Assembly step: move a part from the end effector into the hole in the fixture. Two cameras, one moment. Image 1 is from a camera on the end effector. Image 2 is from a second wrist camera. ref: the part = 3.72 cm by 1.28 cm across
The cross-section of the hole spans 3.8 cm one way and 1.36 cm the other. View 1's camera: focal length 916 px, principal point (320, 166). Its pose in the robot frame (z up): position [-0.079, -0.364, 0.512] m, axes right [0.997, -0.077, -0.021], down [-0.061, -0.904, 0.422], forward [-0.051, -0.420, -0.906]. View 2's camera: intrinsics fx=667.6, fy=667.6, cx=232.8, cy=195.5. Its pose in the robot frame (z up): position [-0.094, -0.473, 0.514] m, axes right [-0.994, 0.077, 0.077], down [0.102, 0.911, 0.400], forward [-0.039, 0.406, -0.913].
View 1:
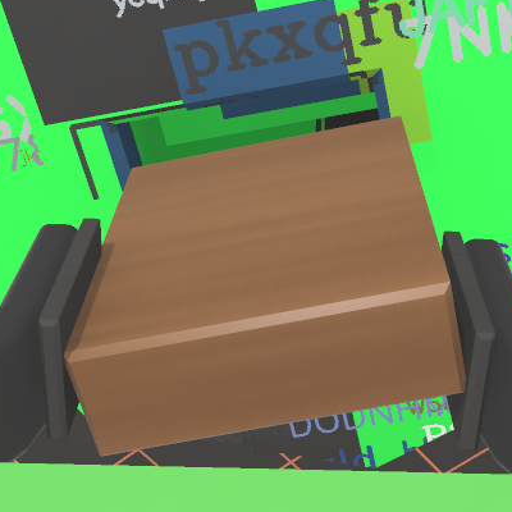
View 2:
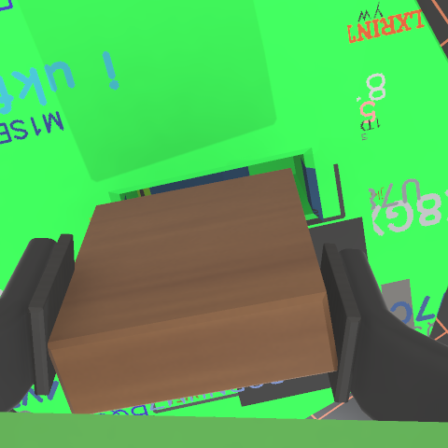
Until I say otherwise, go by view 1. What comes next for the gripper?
Swing the part's tail end 3 deg to the left, pivoting on its leading end. Shift the part 0.42 cm to the left and 0.11 cm nearer to the camera. Then push it straight in.
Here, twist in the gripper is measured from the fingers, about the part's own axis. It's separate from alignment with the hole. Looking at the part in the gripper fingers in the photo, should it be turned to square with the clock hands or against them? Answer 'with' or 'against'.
with
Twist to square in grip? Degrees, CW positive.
+14°
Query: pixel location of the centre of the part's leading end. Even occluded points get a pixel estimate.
(275, 181)
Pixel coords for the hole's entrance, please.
(251, 147)
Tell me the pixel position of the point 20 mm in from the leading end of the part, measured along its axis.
(272, 253)
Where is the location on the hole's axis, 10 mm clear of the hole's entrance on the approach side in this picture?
(245, 177)
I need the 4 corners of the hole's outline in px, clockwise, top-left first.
(113, 128), (372, 80), (388, 166), (139, 210)
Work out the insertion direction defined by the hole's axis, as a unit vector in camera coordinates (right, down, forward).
[0.02, -0.42, 0.91]
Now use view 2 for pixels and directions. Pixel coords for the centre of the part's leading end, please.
(200, 215)
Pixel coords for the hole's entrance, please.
(218, 207)
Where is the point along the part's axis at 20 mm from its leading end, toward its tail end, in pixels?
(198, 268)
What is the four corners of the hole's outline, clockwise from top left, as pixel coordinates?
(118, 197), (304, 156), (314, 216), (136, 255)
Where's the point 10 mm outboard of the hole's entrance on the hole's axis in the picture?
(221, 229)
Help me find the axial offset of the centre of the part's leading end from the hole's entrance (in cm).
0.74 cm
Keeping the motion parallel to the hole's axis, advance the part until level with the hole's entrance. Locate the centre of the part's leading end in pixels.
(199, 199)
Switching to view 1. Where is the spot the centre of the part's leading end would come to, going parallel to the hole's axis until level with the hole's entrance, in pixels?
(278, 159)
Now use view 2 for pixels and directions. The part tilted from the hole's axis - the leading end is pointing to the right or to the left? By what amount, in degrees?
Right, 3 deg
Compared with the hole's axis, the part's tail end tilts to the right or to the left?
Left
